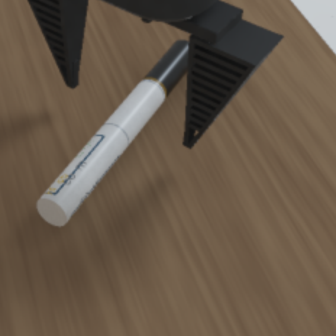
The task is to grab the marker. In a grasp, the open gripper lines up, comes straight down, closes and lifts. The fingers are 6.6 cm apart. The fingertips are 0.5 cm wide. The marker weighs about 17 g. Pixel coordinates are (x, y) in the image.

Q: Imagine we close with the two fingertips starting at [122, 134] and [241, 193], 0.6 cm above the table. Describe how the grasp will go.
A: A finger hits the marker on the way in.
